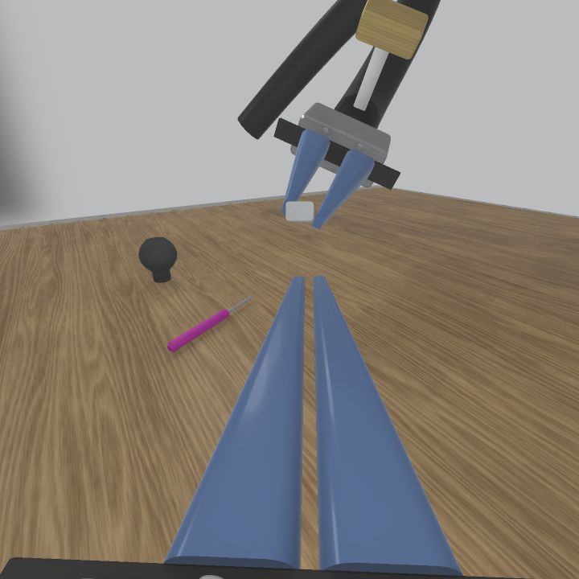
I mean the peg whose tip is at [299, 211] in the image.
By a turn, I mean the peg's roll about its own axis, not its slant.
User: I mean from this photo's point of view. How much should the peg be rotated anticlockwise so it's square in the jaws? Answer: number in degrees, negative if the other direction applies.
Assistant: -24

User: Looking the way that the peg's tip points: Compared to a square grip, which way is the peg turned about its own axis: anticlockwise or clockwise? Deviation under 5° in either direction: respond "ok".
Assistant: Clockwise

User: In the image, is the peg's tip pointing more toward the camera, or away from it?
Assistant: Toward
